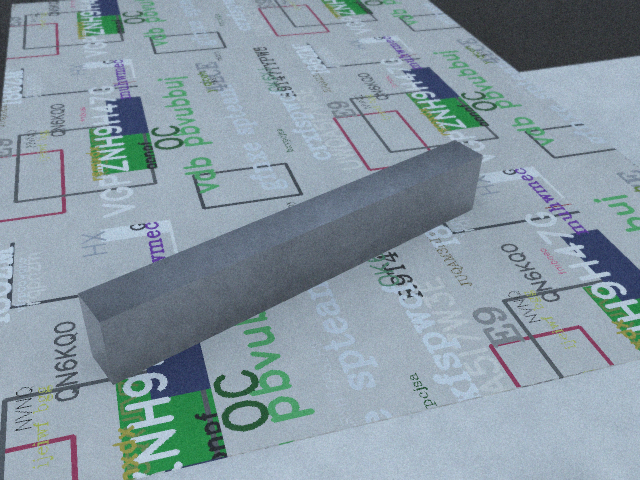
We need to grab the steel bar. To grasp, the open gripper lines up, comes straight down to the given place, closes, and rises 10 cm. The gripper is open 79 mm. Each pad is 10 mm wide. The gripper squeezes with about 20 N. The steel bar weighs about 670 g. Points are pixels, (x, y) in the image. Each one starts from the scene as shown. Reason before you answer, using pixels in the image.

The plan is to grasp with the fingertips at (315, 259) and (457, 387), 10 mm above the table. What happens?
Way in: a finger hits the steel bar at (326, 216).
Answer: A finger hits the steel bar on the way in.

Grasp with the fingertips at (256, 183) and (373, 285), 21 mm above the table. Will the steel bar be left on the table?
Way in: clear.
The fingers overlap it by 8 mm from their tips.
Width at the pads: 16 mm
Once gripped, the pads press on it head-on.
Weight: about 670 g
Center of mass: (309, 244), 0 mm horizontally from the middle of where it's gripped
The pads can hold that.
Answer: No.
